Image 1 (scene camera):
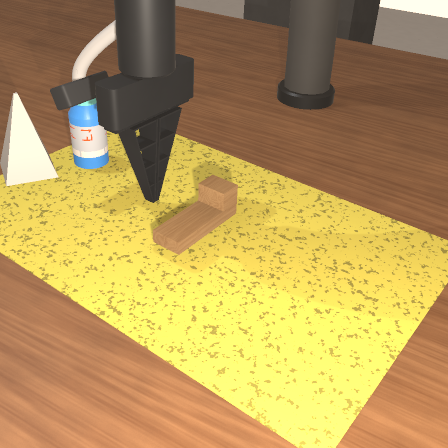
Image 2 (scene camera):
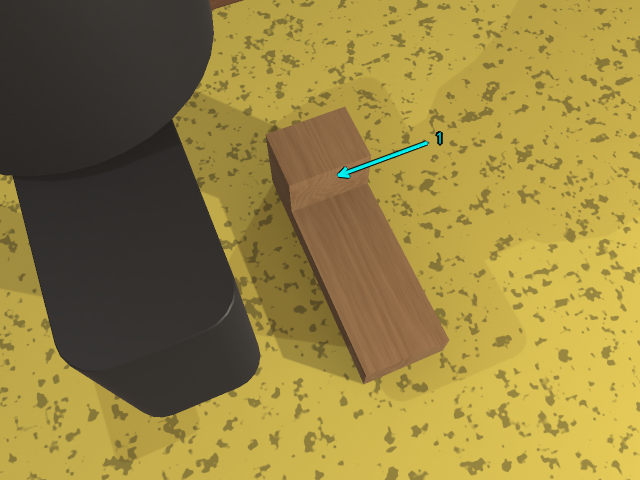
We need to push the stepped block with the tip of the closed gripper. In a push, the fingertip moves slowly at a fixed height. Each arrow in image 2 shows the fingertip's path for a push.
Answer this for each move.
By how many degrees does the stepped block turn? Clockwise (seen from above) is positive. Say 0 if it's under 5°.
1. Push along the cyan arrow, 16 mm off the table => -16
